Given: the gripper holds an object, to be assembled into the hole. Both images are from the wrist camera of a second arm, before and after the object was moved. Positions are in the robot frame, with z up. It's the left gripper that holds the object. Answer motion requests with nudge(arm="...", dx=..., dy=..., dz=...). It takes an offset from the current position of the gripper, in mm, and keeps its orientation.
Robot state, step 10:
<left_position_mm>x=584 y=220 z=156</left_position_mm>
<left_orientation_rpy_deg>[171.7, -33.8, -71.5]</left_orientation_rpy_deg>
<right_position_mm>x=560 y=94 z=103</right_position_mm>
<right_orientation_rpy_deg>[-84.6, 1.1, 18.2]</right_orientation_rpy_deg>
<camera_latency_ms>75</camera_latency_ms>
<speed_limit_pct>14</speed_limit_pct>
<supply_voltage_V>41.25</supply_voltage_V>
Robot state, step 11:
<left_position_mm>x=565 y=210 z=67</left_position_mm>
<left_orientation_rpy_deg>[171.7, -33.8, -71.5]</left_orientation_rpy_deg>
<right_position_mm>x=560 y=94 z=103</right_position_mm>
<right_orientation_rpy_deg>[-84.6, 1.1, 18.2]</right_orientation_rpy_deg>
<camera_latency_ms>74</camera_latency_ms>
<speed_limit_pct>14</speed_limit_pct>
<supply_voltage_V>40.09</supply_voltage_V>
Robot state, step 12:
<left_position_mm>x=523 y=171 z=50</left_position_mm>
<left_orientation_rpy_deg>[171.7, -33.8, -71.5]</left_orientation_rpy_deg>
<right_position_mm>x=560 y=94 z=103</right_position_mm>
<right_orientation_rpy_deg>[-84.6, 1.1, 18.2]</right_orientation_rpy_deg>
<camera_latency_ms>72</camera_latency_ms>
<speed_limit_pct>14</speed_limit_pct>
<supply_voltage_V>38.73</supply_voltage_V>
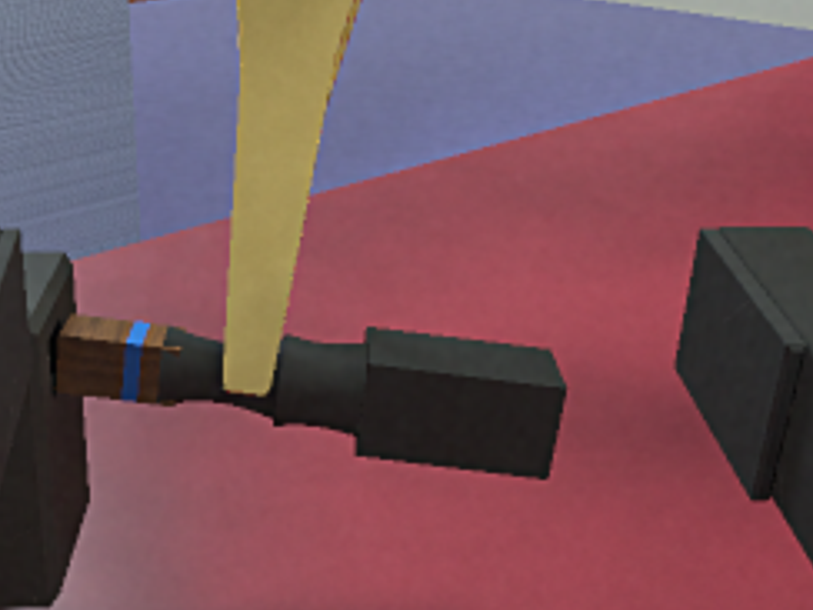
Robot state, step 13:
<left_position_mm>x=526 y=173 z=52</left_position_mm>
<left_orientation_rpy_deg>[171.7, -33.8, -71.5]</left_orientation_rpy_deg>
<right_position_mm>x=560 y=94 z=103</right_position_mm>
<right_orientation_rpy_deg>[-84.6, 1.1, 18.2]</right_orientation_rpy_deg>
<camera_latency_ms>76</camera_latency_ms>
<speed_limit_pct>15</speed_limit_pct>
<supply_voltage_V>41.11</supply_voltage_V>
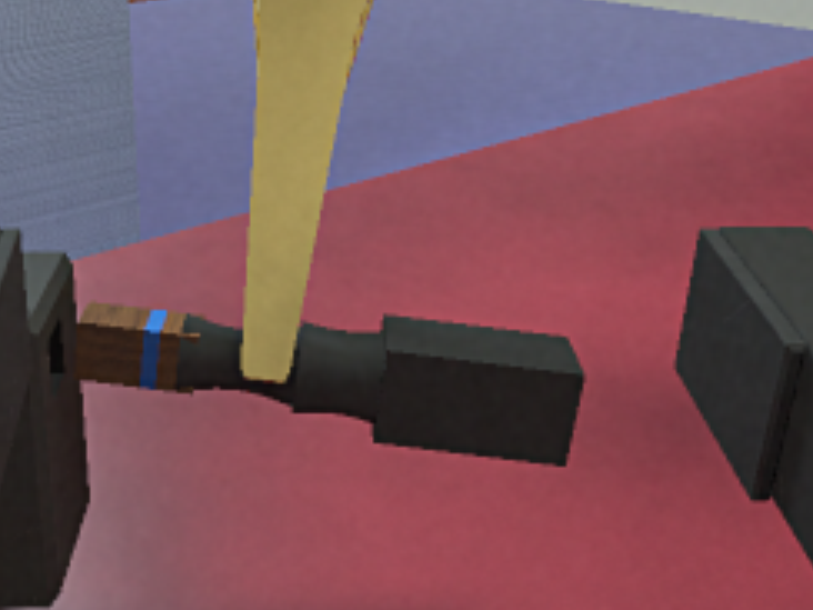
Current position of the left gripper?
x=526 y=173 z=52
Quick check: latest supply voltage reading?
41.11 V
